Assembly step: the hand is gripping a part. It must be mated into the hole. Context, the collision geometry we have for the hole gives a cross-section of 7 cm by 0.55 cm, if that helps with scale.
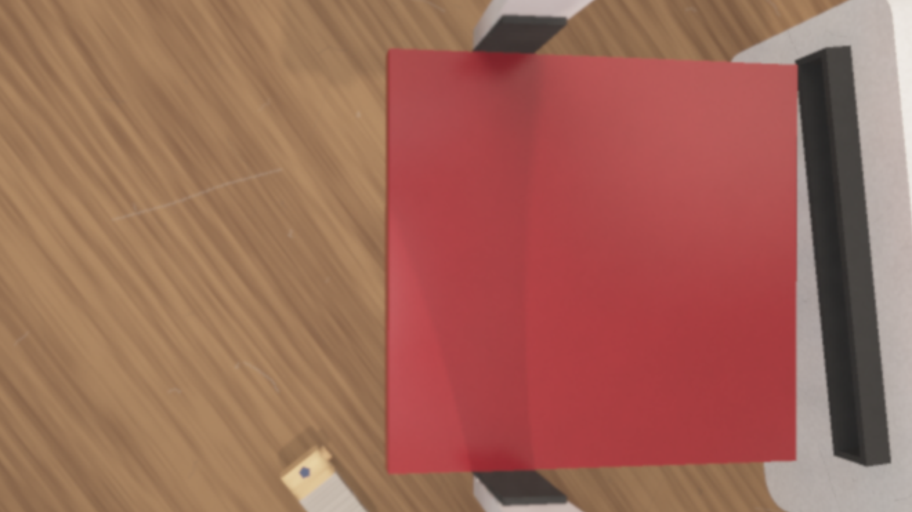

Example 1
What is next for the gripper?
Swing the part's rear end 6.1 degrees toward the bottom of the picture, pivoting on its leading end. Shift the part 0.0008 m to the far side. Then slide it straight in.
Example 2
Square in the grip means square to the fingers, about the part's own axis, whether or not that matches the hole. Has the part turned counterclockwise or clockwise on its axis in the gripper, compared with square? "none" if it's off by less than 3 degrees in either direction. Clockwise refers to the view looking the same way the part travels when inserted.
none
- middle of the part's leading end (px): (790, 262)
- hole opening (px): (829, 258)
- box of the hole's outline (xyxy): [800, 56, 860, 457]
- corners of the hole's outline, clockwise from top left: (800, 65), (821, 56), (860, 457), (837, 450)
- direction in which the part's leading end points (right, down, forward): [0.99, 0.00, 0.13]
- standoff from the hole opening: 0.0081 m
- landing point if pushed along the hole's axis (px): (832, 258)
